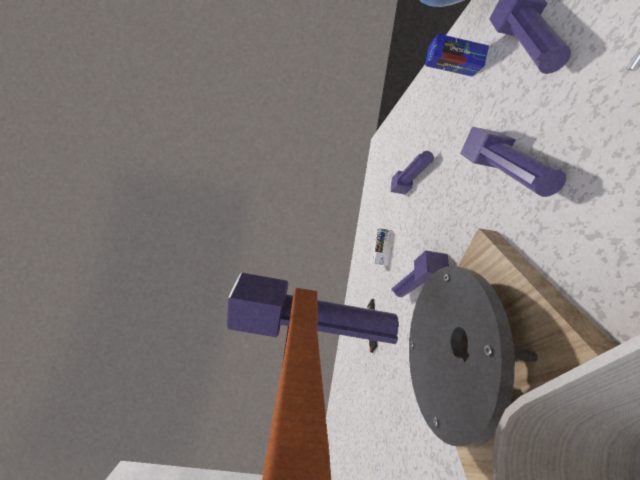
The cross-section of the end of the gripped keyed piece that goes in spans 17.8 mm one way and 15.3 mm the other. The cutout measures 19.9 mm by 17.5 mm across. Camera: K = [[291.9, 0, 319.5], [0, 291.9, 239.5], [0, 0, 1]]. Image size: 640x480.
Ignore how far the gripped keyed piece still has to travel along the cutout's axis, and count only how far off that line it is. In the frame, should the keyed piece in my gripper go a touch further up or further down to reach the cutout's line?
down
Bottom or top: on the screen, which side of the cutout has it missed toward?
top
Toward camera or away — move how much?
5.2 mm away from the camera.
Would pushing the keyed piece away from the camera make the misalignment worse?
No
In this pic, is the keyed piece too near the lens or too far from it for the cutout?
Too near
